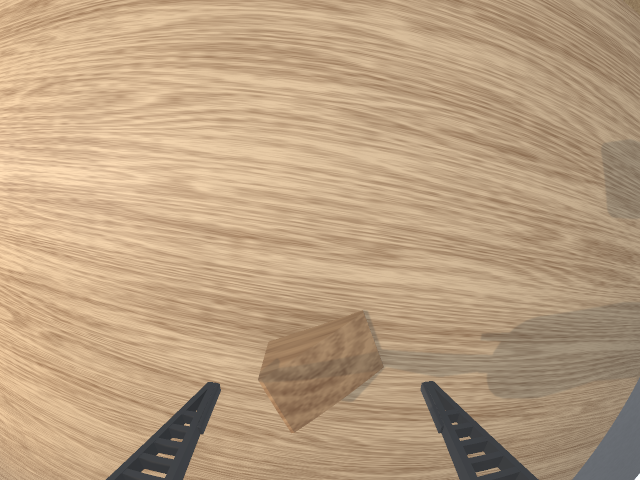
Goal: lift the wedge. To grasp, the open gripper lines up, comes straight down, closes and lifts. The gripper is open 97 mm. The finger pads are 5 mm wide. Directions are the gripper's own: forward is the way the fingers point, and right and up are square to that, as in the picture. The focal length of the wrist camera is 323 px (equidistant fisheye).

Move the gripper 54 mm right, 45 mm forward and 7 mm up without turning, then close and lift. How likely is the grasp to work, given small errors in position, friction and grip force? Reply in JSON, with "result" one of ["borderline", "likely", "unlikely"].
{"result": "unlikely"}
